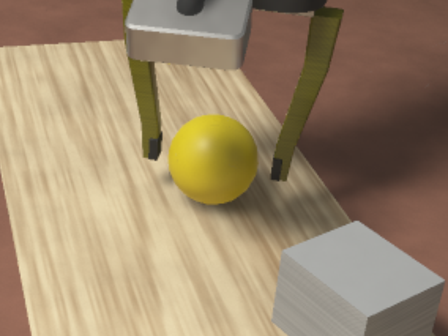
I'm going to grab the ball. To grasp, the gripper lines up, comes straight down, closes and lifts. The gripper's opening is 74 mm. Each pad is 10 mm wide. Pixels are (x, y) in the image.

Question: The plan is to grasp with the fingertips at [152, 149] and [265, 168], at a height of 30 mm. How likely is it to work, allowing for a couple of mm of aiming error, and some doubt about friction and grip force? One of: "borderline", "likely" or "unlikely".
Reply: likely
